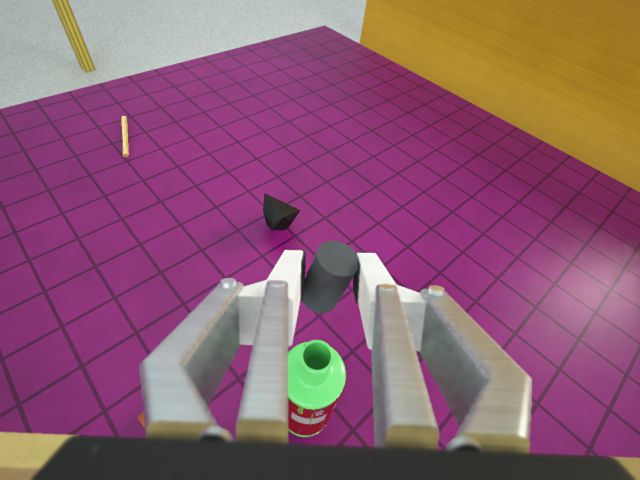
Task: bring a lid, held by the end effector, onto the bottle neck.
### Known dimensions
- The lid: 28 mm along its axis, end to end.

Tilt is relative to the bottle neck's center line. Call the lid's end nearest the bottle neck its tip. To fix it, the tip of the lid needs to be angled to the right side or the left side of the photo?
It needs to be angled to the right side.
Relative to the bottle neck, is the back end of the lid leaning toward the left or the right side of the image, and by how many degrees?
Toward the right side, 10.0 degrees
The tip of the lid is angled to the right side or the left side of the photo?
It is angled to the left side.
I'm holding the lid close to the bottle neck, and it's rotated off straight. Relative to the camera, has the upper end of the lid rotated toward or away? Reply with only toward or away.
away
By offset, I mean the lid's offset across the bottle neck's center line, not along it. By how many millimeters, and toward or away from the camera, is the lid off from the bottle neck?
26.8 mm away from the camera.
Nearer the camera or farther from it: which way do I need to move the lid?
Nearer the camera.
